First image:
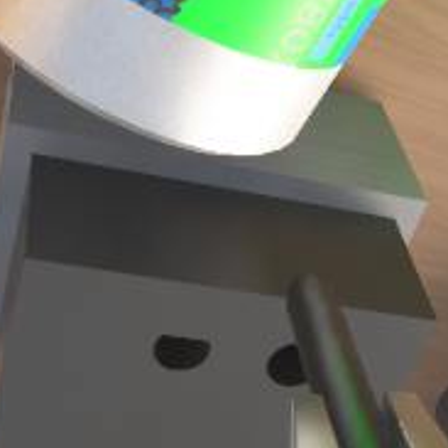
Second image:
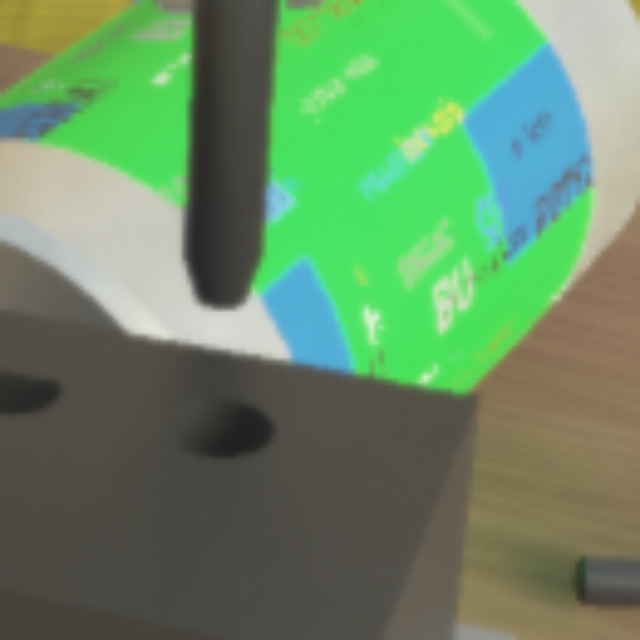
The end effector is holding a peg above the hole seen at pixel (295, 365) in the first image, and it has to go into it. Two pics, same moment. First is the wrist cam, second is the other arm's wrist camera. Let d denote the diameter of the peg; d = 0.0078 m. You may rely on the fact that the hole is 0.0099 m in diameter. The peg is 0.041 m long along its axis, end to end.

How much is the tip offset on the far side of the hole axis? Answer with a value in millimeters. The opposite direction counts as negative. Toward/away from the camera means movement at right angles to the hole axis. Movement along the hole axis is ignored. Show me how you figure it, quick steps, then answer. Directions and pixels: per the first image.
The first image: tip at [306, 285], hole at [295, 365]
The second image: tip at [220, 299], hole at [218, 427]
Let g be the gap along the axis, d the offset away from the first image's camera, and s the offset to the right in the first image
s ≈ 4.8 mm
In the first image it looks -11.3 mm out along the axis: 0.71 g + 0.7 d - 0.01 s = -11.3
In the second image it looks 12.1 mm out along the axis: 0.85 g - 0.51 d + 0.15 s = 12.1
Solving: g = 2.3 mm, d = -18.4 mm
=> -18.4
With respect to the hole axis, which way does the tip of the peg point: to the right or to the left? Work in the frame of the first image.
left
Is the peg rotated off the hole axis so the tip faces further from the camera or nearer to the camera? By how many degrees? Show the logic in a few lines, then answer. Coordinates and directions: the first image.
Tip at [306, 285]
30 mm back along its center line: [349, 416]
If it were straight, that would be at [346, 433]
The difference has a component of 15.1 px nearer to the camera
At about 5.19 px/mm, that's 15.1 / 5.19 = 2.9 mm
Its rear end leans asin(2.9 / 30) = 6° that way, so its tip points further from the camera
=> further, 6°
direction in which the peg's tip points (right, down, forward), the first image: [-0.13, -0.53, 0.84]
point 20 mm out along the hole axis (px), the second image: [229, 231]
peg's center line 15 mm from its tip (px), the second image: [228, 152]
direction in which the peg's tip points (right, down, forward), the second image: [0.03, 0.91, 0.40]
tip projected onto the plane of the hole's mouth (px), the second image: [219, 321]
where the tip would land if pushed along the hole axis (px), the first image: [303, 275]
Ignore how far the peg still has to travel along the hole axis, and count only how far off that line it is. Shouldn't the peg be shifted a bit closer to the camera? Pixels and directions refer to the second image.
Yes
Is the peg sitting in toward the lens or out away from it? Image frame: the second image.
out
